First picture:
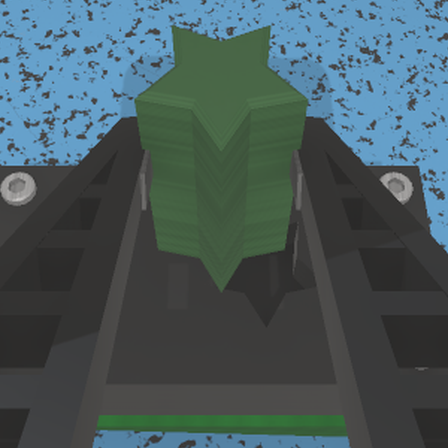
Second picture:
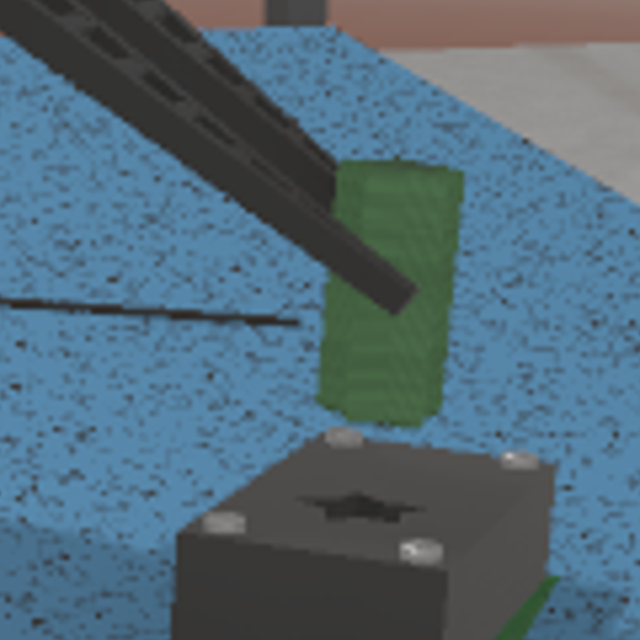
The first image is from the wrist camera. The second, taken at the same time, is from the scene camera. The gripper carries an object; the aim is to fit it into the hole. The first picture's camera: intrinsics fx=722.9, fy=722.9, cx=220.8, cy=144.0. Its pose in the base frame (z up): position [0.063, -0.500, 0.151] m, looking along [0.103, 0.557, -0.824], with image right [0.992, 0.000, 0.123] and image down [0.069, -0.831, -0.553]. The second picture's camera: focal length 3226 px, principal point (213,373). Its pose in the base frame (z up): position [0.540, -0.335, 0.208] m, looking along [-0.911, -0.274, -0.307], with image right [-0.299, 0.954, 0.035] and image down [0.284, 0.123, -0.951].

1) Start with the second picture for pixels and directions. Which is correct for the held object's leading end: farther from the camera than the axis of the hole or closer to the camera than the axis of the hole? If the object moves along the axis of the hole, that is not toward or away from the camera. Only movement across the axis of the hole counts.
Farther
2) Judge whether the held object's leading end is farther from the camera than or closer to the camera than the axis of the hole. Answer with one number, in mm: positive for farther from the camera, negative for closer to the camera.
7
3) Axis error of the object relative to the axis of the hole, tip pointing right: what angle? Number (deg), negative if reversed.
-1
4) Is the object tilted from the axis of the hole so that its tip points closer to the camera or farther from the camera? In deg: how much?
0°
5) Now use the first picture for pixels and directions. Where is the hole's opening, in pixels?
(264,266)
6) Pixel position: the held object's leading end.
(221,234)
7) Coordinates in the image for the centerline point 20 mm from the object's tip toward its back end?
(221,166)
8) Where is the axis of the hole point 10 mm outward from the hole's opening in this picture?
(267,241)
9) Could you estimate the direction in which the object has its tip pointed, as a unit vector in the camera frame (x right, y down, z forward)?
[0.00, 0.57, 0.82]
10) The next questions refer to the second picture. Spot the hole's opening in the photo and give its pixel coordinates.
(361,508)
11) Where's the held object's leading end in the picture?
(378,417)
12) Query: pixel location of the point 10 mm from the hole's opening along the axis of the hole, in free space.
(366,445)
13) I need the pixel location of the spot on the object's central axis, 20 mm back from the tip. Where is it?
(391,292)
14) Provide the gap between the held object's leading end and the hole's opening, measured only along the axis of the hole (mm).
13
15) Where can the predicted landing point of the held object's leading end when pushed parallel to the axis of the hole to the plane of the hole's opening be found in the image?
(372,498)
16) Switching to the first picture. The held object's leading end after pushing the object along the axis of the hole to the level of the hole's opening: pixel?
(221,267)
